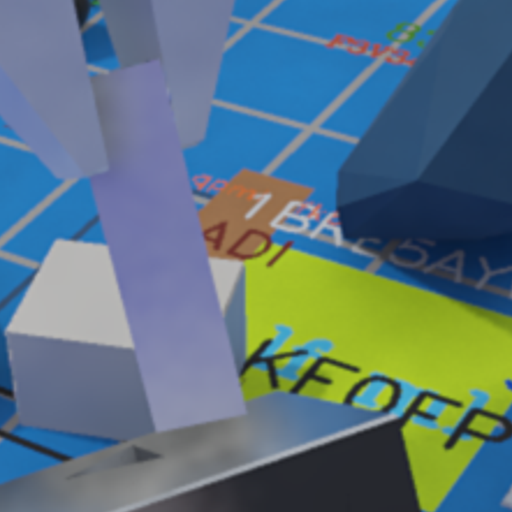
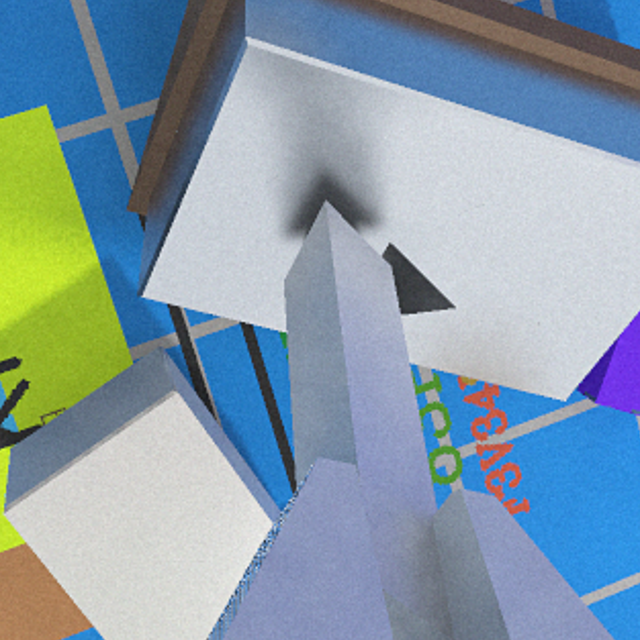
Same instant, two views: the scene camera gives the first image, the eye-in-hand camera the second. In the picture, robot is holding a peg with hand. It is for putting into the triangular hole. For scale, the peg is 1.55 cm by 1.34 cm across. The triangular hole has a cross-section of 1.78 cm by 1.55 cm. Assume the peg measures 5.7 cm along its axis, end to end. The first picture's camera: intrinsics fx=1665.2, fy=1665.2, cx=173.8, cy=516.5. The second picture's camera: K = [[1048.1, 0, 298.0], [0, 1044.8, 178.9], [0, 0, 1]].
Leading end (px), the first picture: (205, 415)
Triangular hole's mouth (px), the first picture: (120, 460)
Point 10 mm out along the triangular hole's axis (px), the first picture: (104, 403)
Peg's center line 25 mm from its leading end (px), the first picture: (168, 269)
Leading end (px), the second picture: (333, 250)
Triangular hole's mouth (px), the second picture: (396, 292)
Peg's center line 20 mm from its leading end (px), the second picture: (346, 353)
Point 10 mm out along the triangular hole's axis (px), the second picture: (403, 341)
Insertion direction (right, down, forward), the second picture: [-0.04, -0.62, 0.78]
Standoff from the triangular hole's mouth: 4.2 mm
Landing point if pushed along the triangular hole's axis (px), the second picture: (331, 230)
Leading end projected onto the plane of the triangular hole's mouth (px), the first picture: (212, 439)
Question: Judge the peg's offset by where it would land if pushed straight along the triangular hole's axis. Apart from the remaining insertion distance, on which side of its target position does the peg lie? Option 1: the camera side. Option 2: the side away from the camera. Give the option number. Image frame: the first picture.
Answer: 1
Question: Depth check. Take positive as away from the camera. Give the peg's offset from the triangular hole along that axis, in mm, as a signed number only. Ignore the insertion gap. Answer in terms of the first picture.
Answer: -3.9
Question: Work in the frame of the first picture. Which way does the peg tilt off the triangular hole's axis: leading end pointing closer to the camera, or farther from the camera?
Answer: Farther
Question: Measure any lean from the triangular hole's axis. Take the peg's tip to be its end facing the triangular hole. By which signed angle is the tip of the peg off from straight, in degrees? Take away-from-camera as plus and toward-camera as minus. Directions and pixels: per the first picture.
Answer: +2.3°
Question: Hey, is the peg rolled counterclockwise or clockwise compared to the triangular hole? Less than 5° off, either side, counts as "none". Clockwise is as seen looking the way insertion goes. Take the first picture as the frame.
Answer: none
